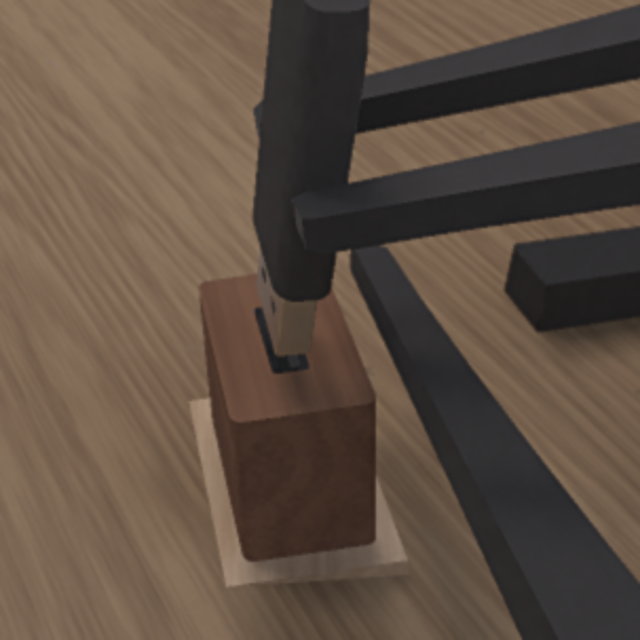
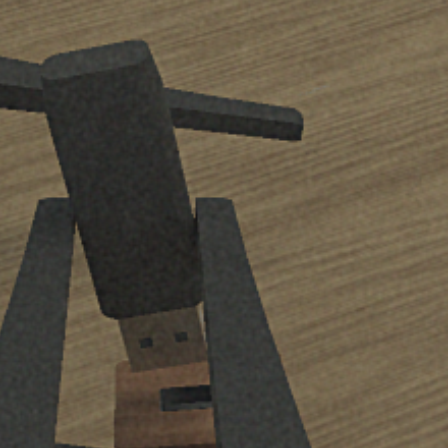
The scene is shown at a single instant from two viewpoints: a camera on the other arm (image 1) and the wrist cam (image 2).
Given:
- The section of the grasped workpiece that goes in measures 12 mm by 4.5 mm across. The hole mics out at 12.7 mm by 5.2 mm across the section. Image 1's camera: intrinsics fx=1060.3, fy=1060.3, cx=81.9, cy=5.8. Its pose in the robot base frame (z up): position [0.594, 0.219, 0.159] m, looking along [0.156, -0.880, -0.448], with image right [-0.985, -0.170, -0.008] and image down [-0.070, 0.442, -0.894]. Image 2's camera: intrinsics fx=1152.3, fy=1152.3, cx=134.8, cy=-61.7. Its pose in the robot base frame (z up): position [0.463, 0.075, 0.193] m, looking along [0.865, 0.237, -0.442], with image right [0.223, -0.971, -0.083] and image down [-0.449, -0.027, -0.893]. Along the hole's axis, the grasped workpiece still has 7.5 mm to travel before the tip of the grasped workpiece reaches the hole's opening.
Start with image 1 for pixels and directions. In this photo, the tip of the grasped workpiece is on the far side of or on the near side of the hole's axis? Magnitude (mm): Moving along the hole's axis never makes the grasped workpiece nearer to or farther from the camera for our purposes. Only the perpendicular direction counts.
Near side, 4.1 mm
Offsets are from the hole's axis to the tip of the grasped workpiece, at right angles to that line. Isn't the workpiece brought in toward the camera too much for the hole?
Yes
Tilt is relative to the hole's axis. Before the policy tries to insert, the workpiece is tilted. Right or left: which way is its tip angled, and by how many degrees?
Left, 7 degrees
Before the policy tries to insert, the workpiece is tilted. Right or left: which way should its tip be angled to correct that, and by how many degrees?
Right, 7 degrees
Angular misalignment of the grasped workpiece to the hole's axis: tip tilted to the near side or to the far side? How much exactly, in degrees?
Far side, 6°
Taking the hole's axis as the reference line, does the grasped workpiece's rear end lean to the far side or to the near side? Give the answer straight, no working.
Near side
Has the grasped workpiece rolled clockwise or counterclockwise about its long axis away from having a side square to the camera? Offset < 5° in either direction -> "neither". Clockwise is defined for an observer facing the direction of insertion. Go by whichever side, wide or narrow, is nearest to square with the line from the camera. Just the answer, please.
Counterclockwise
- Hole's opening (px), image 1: [280, 337]
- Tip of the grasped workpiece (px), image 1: [282, 318]
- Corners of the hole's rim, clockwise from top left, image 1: [252, 308], [288, 302], [311, 369], [272, 374]
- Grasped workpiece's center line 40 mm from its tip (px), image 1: [311, 76]
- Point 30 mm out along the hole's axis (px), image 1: [270, 160]
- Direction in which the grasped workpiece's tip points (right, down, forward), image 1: [0.02, 0.83, 0.55]
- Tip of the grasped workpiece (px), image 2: [170, 356]
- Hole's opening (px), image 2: [200, 397]
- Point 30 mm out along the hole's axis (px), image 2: [187, 229]
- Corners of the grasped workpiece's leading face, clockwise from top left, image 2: [131, 352], [208, 339], [210, 361], [131, 374]
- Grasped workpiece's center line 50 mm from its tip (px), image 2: [100, 80]
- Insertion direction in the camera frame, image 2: [0.08, 0.94, 0.33]
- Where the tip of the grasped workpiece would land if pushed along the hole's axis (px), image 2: [173, 396]
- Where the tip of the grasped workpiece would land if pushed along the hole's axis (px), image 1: [284, 360]
